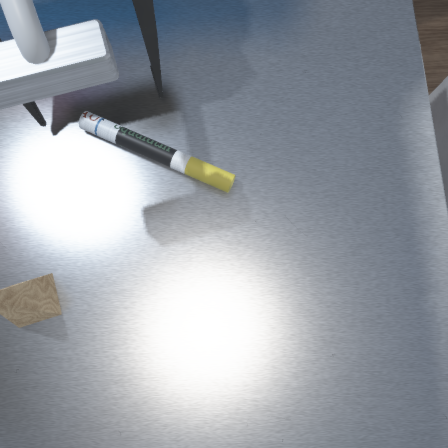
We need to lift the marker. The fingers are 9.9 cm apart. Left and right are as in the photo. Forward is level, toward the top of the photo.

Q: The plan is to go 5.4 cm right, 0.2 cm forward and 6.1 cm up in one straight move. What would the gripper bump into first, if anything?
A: Nothing
